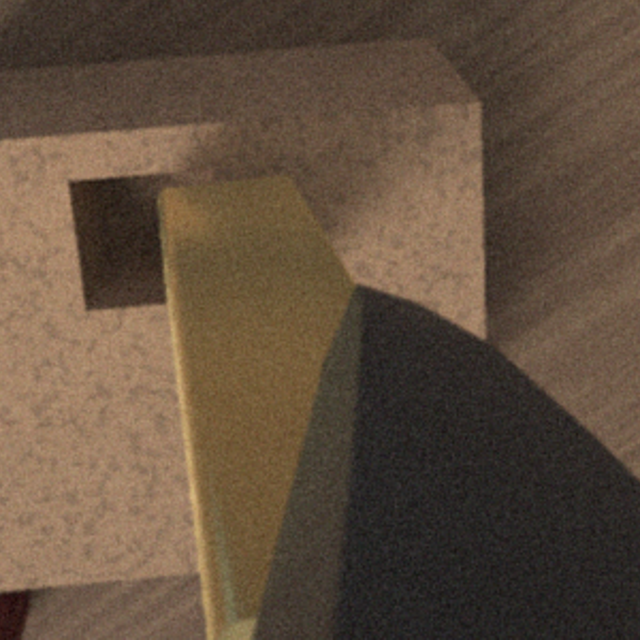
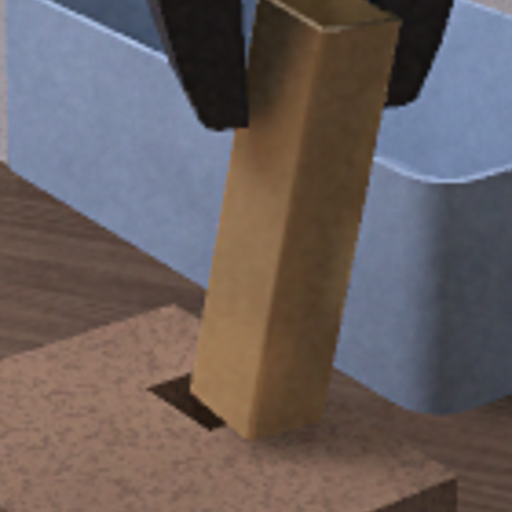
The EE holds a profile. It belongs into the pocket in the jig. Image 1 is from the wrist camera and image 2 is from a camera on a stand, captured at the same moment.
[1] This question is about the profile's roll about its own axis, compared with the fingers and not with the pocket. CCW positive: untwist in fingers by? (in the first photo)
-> -22°
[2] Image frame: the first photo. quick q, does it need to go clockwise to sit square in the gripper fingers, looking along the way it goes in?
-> yes
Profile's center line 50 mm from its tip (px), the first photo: (287, 420)
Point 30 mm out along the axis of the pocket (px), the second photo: (219, 261)
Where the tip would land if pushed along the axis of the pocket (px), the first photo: (231, 236)
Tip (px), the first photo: (230, 246)
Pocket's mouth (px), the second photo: (218, 394)
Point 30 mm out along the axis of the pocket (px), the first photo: (124, 347)
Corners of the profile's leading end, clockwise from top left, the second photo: (187, 388), (263, 369), (325, 420), (248, 441)
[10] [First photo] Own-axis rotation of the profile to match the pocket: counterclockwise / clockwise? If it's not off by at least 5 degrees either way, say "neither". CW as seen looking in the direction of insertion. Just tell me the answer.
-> neither
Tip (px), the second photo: (256, 404)
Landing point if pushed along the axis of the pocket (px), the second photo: (255, 420)
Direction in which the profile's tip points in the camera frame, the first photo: [-0.18, -0.16, 0.97]
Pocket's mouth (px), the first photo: (148, 241)
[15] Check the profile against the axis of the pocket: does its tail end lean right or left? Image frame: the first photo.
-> Right
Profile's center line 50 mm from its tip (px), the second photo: (296, 183)
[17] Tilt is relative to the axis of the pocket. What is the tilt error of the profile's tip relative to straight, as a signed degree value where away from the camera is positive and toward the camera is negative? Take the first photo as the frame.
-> +6°
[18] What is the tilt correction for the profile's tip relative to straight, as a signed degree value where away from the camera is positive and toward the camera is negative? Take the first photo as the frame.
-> -6°
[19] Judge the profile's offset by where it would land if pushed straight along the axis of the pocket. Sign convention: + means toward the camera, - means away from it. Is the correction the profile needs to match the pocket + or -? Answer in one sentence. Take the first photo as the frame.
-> The correction is -.
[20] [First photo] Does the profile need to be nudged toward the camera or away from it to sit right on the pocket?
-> Away from it
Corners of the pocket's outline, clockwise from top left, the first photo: (67, 180), (212, 168), (225, 299), (85, 311)
